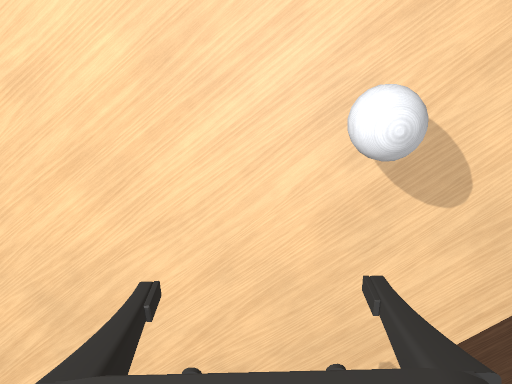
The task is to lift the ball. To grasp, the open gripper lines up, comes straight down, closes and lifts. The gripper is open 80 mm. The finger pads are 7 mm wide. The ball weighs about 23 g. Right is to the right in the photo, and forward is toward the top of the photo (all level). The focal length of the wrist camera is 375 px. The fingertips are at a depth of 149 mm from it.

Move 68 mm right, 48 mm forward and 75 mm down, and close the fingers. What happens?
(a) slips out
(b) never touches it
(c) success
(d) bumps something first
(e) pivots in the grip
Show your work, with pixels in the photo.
Open fingertips: (310, 127) and (459, 122)
Their height above the table: 25 mm
Way in: clear.
The fingers overlap it by 17 mm from their tips.
Width at the pads: 39 mm
Once gripped, the pads press on it about 10° from head-on.
Weight: about 23 g
Center of mass: (386, 123), 0 mm horizontally from the middle of where it's gripped
The pads can hold that.
Answer: c

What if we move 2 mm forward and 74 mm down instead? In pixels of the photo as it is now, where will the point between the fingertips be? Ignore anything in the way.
(259, 204)

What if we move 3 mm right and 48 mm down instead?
(265, 229)

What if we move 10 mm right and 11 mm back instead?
(286, 307)

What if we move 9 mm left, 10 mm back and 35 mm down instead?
(242, 259)

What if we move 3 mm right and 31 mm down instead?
(267, 245)

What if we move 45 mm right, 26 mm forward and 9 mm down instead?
(376, 214)

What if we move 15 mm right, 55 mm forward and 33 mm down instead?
(296, 130)

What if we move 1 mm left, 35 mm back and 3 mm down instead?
(258, 348)
